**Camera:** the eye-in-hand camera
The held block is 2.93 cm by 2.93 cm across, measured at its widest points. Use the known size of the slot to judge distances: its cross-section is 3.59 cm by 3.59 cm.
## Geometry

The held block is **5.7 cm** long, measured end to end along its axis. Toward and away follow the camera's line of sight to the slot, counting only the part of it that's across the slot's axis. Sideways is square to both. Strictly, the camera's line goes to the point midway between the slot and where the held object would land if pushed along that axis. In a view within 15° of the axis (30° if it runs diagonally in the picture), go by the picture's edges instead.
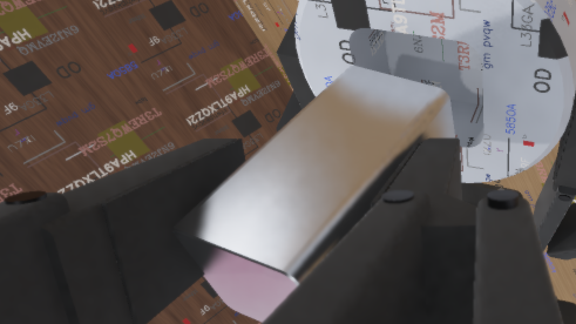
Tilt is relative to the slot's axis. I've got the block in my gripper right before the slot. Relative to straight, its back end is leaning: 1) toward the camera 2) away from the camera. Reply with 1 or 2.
2
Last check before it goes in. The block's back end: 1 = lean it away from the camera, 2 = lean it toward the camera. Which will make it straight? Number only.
2
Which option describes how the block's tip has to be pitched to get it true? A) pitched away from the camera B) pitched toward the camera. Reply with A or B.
A
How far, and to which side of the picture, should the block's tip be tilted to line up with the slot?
10° to the left
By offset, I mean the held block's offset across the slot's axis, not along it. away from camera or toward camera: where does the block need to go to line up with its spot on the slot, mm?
toward camera, 1 mm
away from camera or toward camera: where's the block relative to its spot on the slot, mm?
away from camera, 1 mm
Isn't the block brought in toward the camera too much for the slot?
No
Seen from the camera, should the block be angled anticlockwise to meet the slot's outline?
No
